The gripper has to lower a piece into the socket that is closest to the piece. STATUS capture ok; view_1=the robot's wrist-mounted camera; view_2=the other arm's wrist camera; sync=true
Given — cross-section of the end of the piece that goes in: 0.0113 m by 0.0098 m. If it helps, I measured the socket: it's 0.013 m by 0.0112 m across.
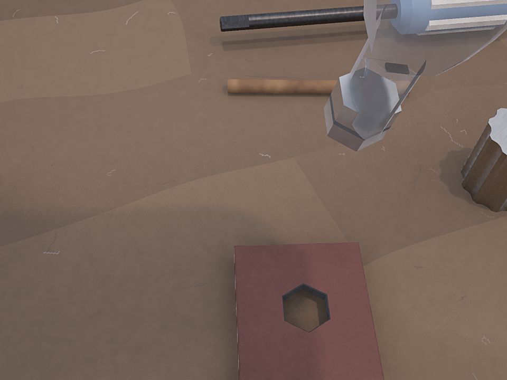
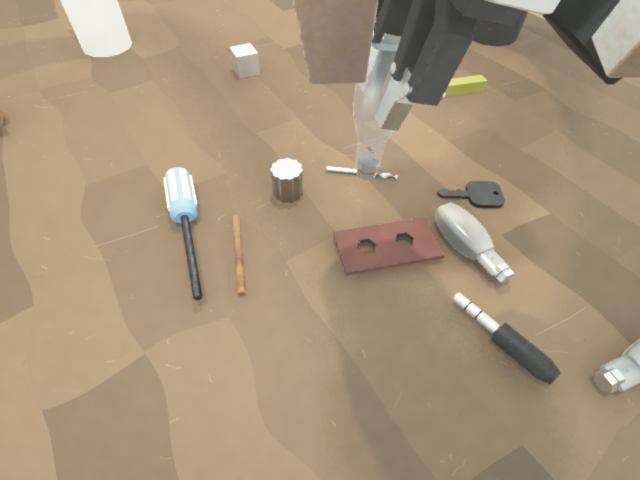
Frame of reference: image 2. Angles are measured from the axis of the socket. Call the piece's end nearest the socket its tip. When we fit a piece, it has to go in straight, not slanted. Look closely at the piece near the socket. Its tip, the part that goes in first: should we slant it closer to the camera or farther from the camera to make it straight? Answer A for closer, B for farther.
B
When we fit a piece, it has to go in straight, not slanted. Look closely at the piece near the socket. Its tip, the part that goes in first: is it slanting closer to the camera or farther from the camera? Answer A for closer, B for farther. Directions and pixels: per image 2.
A
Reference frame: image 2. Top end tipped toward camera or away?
away
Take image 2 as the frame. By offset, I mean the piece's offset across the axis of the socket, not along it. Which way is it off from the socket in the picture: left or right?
Left
